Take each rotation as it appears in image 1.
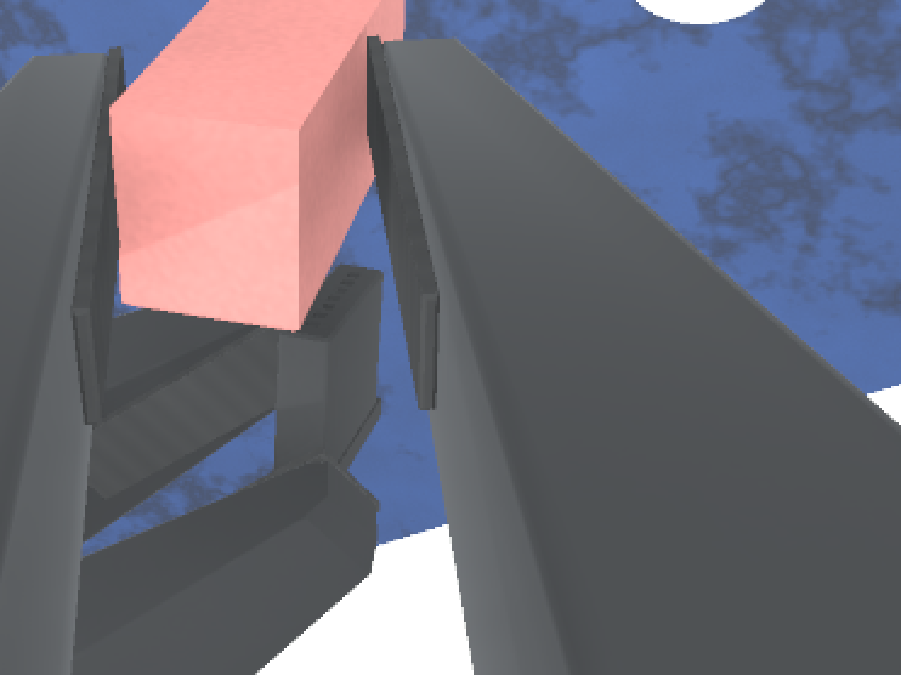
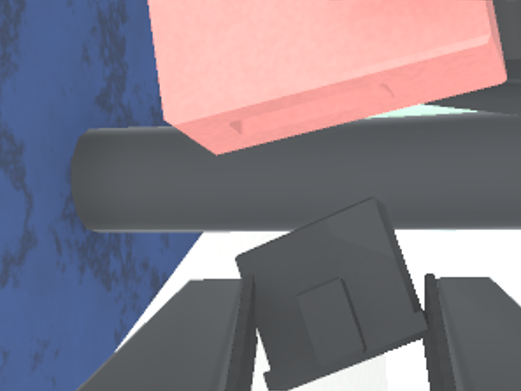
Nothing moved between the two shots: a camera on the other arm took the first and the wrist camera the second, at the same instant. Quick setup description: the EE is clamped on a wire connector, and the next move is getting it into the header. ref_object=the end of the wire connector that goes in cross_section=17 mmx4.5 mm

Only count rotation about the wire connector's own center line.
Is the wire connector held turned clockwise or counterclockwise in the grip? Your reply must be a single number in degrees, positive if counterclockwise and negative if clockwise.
-20
